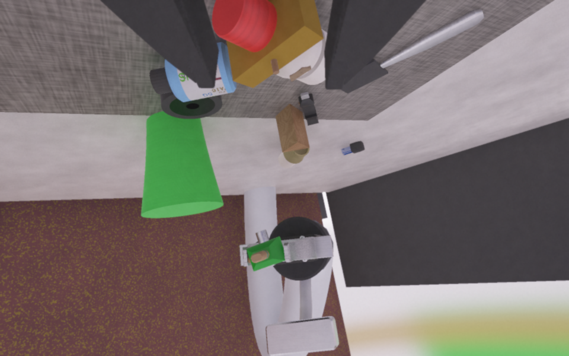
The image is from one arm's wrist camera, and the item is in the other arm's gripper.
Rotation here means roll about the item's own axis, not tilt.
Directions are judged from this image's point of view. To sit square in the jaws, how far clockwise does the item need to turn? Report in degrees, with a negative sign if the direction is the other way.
13
